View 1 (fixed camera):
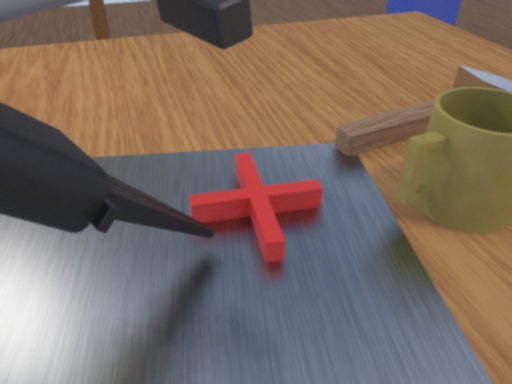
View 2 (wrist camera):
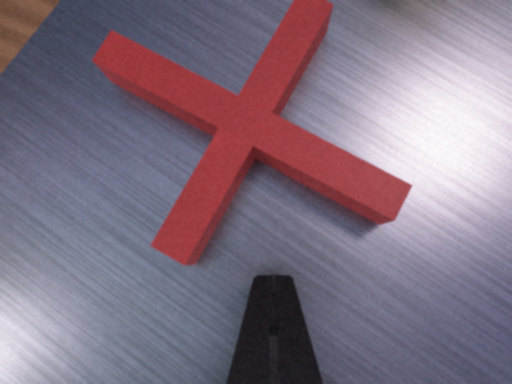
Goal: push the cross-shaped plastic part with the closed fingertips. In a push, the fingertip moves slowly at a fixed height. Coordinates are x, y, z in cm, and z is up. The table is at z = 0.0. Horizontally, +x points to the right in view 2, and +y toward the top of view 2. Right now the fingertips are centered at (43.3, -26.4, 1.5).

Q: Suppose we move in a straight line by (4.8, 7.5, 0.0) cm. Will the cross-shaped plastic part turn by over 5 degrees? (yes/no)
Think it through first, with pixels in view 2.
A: The push goes from (273, 279) to (400, 76).
In view 2, it goes mostly up.
The center of mass is at (247, 128). Projected to the push's height, it's at (246, 124).
The push's line passes right of the center of mass.
Pushing up, right of the center of mass, turns it counterclockwise.
Answer: yes
